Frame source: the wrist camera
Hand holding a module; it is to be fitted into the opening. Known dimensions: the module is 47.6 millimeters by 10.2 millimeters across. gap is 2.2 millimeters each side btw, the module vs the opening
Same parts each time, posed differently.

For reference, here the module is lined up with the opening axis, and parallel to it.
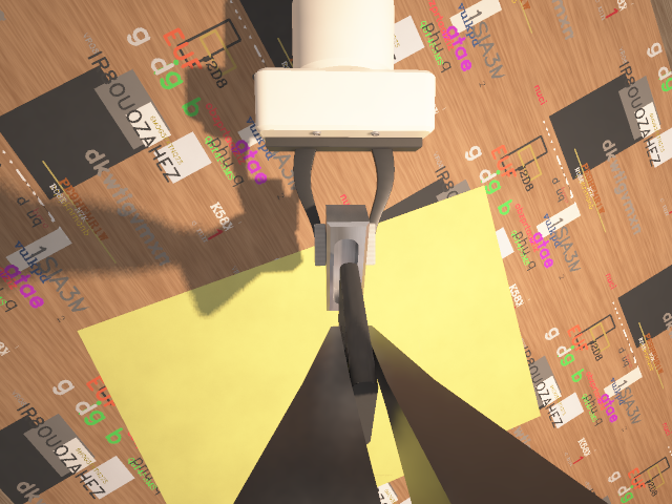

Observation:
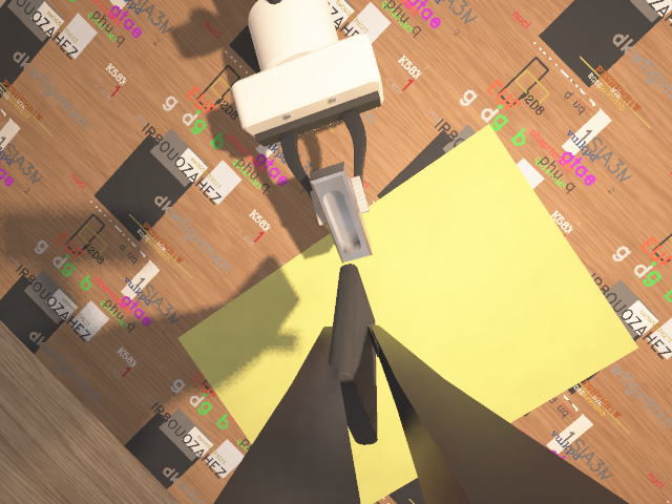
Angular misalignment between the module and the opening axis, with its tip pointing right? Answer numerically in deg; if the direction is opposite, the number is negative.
+3
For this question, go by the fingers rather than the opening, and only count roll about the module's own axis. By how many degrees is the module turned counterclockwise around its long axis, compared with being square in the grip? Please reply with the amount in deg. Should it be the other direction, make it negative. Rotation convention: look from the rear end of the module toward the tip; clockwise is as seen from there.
+18
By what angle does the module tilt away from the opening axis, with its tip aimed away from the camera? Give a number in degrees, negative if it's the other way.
-1
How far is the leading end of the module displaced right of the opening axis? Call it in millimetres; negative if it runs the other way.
+9
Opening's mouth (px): (342, 223)
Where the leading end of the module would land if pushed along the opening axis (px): (355, 241)

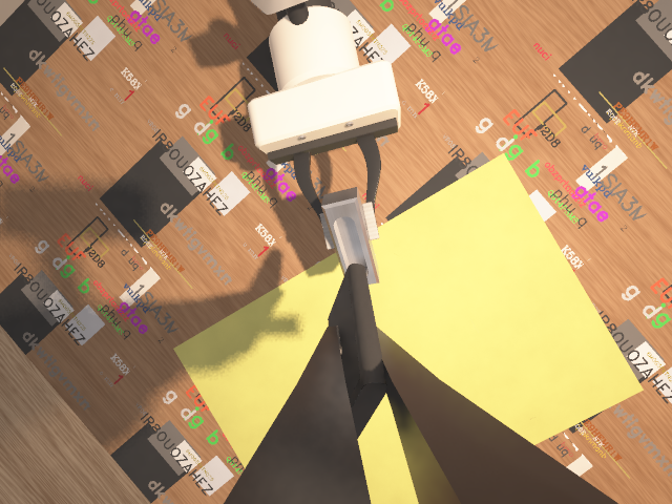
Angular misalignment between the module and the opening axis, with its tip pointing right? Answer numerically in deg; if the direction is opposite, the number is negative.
-7
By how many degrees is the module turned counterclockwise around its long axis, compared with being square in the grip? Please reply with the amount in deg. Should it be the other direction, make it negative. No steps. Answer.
-15
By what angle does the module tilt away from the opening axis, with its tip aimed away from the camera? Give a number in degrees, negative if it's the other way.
-5
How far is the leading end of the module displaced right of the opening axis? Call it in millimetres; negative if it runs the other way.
-2
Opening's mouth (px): (351, 250)
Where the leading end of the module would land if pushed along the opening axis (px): (348, 250)

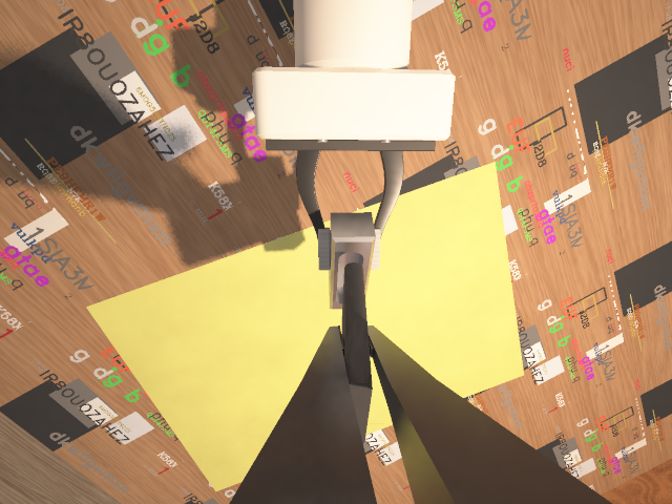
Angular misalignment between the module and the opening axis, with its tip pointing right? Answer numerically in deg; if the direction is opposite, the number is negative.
+2
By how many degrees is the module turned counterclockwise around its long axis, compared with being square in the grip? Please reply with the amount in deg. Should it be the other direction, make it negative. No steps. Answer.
0
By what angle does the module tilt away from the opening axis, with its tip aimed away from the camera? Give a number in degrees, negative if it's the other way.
+12
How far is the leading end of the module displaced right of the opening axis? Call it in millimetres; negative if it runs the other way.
+1
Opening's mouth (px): (349, 280)
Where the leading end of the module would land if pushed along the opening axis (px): (349, 273)
